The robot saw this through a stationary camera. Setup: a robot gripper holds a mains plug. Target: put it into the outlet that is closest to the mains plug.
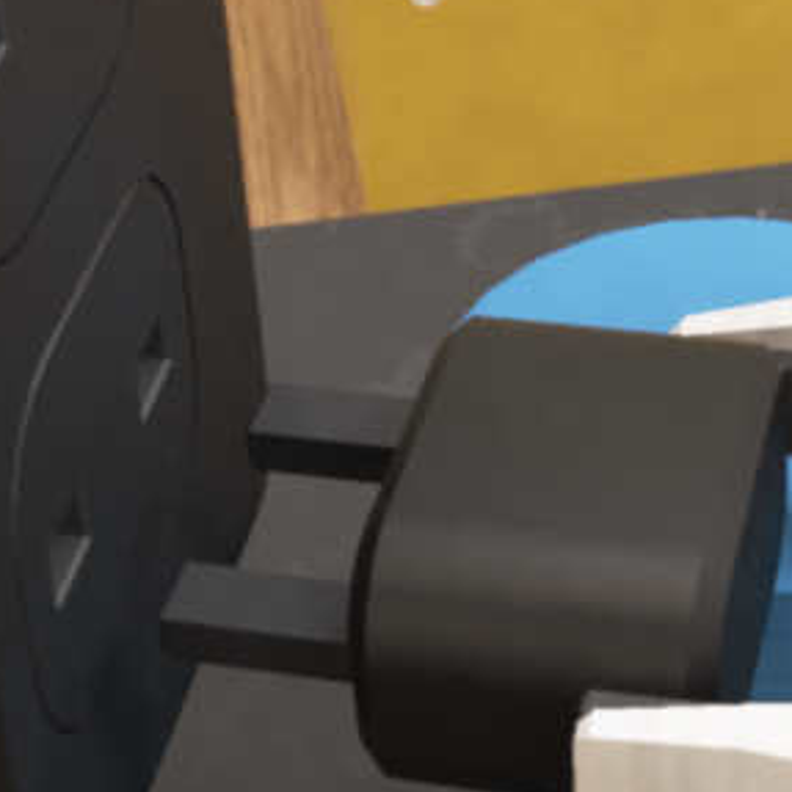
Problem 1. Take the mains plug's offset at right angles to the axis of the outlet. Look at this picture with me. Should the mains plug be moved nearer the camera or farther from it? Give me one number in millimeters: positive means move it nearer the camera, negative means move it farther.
+3 mm

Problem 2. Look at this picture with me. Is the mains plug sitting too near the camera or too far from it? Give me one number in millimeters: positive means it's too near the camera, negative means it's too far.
-3 mm

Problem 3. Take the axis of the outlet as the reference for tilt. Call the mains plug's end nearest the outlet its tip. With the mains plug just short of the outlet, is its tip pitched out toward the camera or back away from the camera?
Back away from the camera

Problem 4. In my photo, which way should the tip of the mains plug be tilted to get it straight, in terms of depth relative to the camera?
Toward the camera

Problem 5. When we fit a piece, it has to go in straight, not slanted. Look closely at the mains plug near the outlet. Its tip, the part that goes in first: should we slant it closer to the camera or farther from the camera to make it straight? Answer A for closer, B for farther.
A

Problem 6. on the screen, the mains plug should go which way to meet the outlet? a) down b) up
b

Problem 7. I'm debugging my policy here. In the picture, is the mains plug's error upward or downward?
Downward

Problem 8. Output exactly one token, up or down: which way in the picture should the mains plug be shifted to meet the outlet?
up
